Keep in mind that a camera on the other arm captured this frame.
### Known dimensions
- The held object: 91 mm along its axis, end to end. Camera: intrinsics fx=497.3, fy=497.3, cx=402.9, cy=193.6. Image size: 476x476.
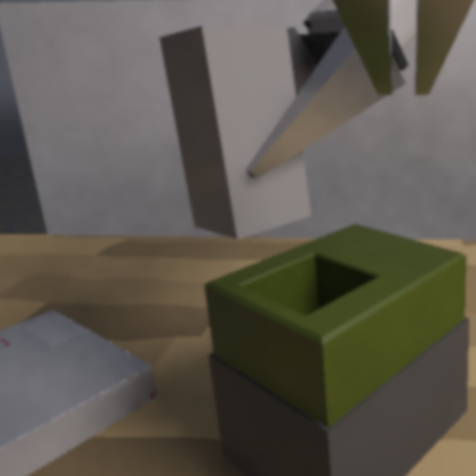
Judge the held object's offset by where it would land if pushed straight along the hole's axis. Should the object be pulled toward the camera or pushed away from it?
pulled
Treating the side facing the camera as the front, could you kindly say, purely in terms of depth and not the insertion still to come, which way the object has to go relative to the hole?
Toward the front
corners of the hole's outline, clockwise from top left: (240, 284), (314, 253), (378, 275), (306, 314)
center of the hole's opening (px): (310, 279)
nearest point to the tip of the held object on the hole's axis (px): (308, 242)
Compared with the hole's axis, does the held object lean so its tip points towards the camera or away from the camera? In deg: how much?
towards, 4°
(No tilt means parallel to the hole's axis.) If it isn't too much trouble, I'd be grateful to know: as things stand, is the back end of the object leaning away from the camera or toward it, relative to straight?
Away
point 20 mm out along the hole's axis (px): (307, 238)
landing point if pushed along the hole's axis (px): (256, 255)
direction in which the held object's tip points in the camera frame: [0.08, 0.97, 0.23]
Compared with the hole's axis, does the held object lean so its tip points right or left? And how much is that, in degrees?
right, 3°
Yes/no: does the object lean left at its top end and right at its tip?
yes
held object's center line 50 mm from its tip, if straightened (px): (242, 121)
